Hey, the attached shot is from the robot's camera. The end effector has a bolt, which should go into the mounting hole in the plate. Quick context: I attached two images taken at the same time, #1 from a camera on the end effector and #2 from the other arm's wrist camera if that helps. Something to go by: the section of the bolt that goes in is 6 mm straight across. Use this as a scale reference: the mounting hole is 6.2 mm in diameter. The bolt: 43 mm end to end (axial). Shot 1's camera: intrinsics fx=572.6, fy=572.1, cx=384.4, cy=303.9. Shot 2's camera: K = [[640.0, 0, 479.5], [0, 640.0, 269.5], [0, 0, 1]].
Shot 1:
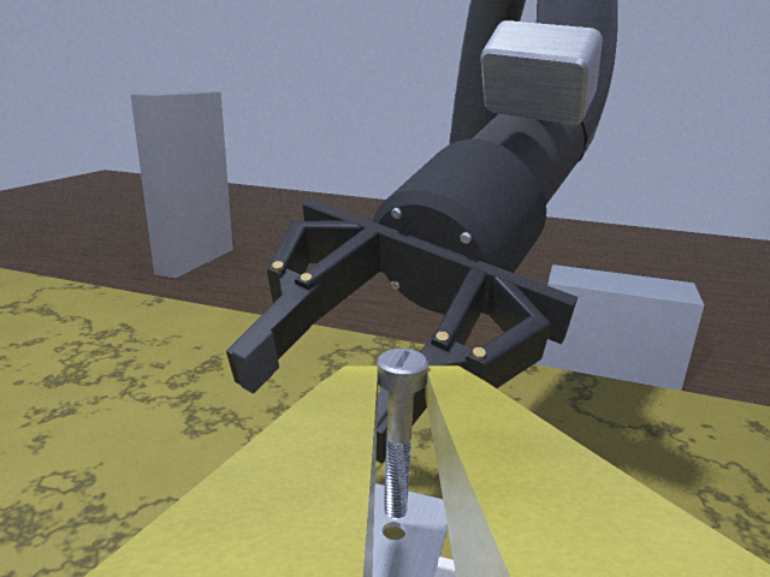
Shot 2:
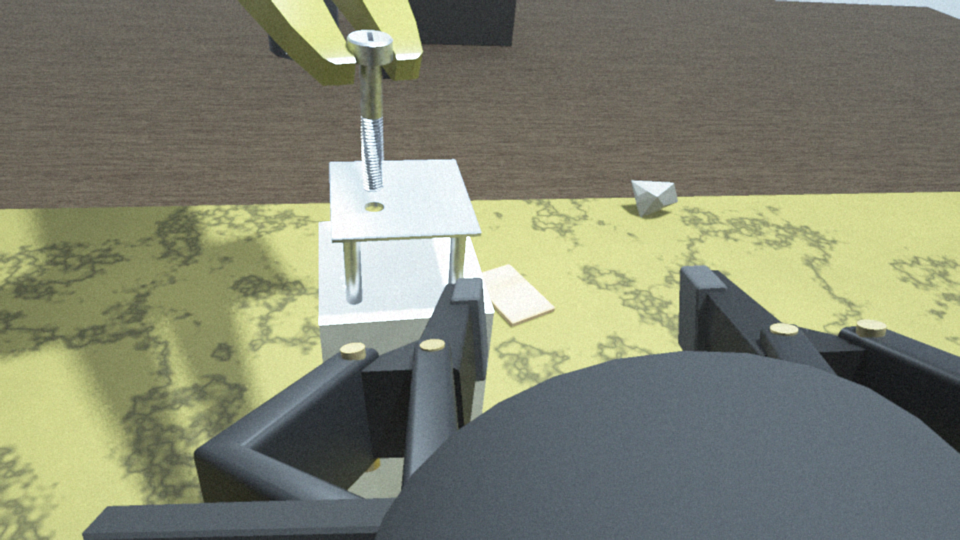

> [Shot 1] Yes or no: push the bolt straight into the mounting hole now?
Yes. It's lined up and straight, so guide it straight in.
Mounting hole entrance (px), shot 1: [394, 530]
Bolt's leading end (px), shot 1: [395, 511]
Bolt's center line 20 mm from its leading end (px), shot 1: [398, 445]
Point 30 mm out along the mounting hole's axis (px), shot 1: [399, 433]
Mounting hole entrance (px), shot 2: [374, 207]
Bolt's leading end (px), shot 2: [373, 188]
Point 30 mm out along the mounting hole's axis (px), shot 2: [371, 111]
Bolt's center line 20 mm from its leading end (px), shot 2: [372, 123]
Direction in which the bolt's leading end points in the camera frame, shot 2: [-0.08, 0.80, 0.59]
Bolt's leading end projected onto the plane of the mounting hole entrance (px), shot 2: [374, 206]
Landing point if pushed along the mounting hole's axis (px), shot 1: [394, 530]
